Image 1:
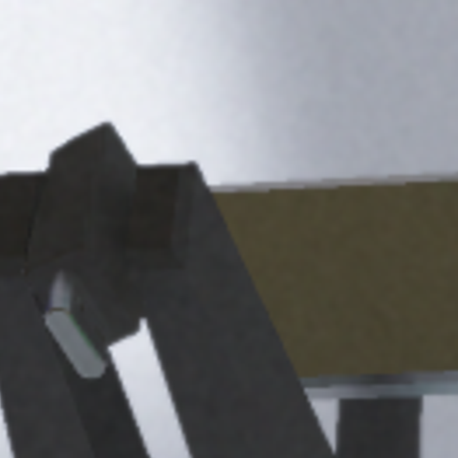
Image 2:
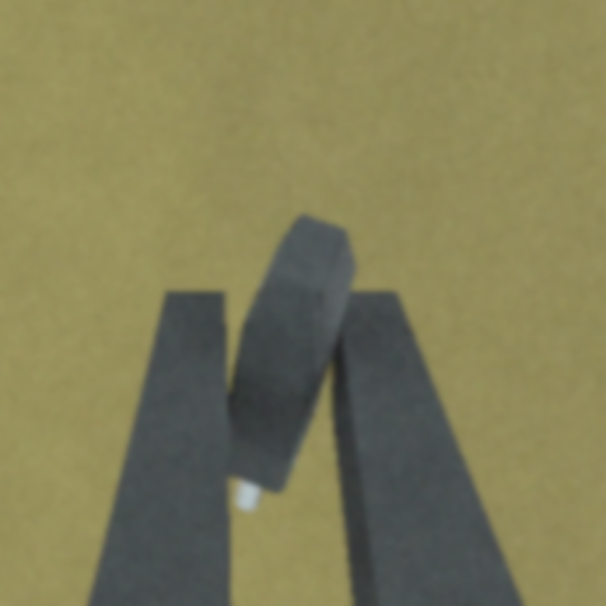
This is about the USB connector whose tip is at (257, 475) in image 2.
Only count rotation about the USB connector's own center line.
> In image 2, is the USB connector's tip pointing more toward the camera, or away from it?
Away

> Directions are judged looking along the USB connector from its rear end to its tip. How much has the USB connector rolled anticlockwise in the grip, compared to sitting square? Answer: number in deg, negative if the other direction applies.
-21

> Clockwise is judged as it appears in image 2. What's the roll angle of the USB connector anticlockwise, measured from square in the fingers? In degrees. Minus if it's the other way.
-21

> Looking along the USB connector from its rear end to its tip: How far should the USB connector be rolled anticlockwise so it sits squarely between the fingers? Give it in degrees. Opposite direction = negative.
+21

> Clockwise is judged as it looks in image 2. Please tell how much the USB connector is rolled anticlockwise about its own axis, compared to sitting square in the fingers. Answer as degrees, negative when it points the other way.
-21
